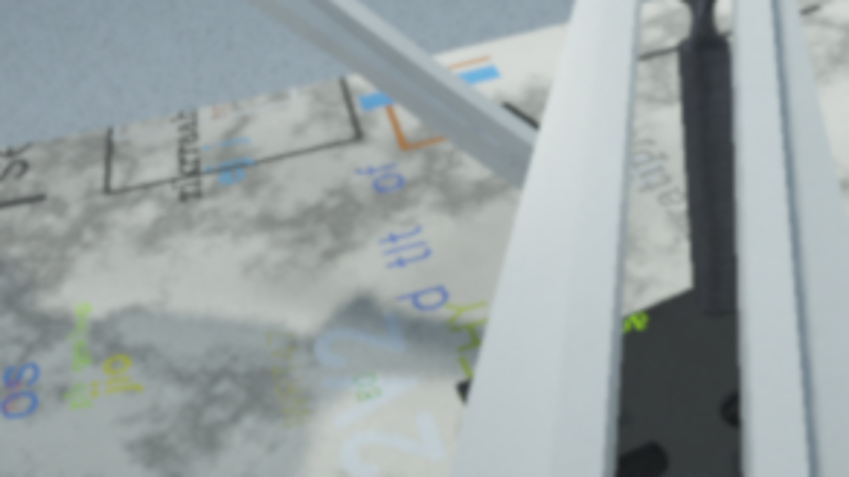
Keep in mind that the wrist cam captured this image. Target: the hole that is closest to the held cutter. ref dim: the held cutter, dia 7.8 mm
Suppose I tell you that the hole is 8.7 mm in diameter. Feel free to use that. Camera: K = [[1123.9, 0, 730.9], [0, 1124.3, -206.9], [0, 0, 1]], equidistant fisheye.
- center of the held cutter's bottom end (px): (718, 306)
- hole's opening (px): (748, 408)
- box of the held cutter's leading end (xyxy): [698, 297, 739, 315]
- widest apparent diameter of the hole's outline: 55 px
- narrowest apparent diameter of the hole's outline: 39 px
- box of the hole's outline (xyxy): [721, 388, 776, 427]
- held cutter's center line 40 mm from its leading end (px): (704, 53)
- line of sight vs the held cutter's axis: 62.9°
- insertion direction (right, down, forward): [0.06, 0.96, 0.29]
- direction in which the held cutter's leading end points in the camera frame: [0.05, 1.00, 0.02]
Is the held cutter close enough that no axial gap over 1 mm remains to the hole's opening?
no
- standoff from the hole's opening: 21.2 mm
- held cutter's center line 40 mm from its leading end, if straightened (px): (698, 83)
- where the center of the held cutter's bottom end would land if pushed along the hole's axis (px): (727, 399)
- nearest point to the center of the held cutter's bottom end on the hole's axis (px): (741, 315)
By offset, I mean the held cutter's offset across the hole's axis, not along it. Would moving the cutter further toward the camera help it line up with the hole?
Yes
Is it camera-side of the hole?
No.
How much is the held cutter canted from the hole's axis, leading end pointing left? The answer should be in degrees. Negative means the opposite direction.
+1.5
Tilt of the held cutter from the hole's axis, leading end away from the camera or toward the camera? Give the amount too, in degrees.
toward, 15.5°
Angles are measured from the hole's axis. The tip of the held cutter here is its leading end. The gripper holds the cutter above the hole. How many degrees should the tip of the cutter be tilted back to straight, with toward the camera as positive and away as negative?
-15.5°
